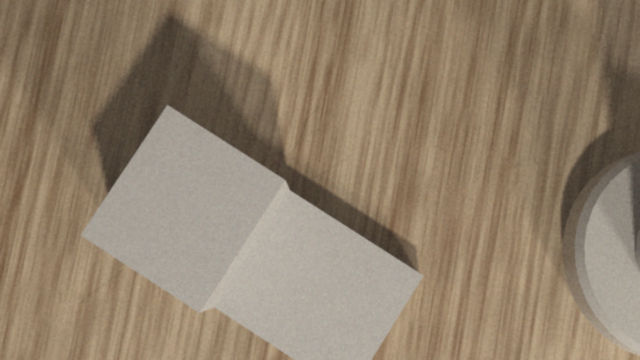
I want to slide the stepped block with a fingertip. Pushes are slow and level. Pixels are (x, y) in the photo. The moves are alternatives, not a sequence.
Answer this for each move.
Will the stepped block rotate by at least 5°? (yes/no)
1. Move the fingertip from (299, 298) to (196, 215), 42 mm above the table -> no
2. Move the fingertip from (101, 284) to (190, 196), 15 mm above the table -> yes
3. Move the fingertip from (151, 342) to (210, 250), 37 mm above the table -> no
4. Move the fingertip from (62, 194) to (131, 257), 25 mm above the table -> yes
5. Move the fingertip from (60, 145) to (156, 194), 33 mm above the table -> no
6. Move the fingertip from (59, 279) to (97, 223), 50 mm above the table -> yes
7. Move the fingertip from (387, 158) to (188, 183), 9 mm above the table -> yes
